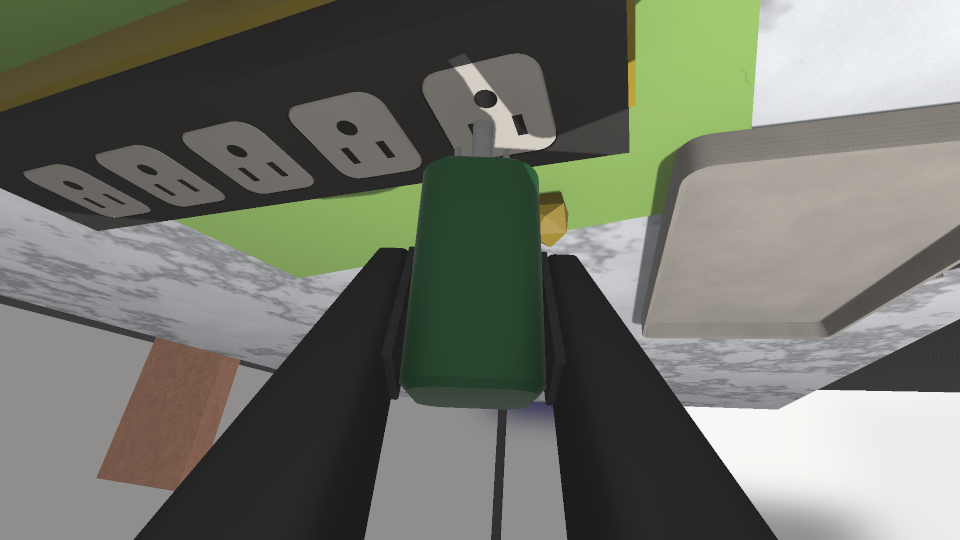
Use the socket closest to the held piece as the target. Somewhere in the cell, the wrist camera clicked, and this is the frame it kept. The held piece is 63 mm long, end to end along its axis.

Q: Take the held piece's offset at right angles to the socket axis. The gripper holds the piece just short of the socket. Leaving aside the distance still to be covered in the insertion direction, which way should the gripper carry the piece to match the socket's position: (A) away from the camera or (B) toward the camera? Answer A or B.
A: A
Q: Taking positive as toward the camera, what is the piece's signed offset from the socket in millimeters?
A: +1.1 mm
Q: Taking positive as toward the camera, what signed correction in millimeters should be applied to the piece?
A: -1.1 mm
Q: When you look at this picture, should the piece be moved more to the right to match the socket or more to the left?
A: right
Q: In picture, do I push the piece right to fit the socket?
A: Yes
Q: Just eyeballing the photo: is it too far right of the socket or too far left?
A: It's too far left.
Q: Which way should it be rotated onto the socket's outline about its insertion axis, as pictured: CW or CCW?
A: CCW
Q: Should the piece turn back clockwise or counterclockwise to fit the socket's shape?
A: counterclockwise
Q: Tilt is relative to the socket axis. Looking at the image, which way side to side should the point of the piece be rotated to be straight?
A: Right
